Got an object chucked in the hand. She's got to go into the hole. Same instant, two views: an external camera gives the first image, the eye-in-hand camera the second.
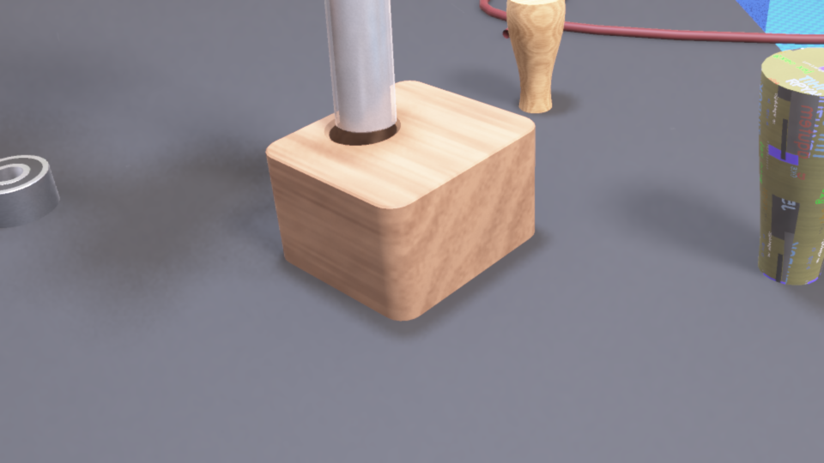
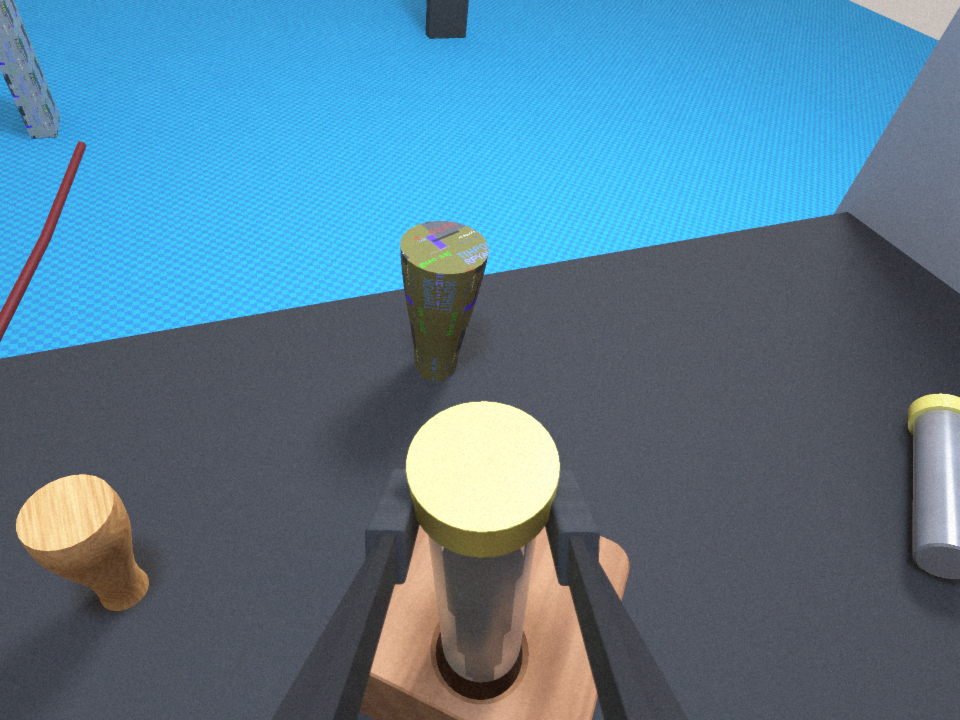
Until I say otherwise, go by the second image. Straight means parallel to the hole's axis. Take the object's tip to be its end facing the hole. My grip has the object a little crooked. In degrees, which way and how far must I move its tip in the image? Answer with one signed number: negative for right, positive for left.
5°
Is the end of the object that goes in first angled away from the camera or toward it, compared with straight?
away
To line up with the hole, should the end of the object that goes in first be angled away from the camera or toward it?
toward
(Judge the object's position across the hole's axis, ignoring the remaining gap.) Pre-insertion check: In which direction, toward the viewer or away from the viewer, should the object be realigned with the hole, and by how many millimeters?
Toward the viewer, 2.3 mm
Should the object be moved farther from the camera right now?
No
